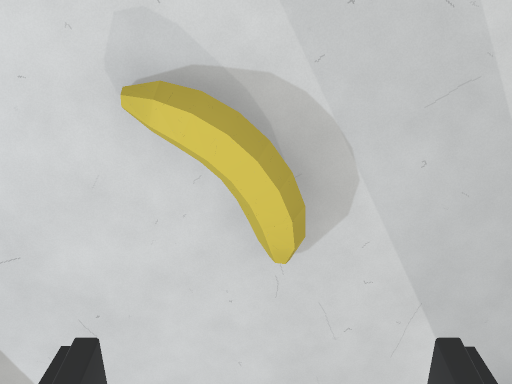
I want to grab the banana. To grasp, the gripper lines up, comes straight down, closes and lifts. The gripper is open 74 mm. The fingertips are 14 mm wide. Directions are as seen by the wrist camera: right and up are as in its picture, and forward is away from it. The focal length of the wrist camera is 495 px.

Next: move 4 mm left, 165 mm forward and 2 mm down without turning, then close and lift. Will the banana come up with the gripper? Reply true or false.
false
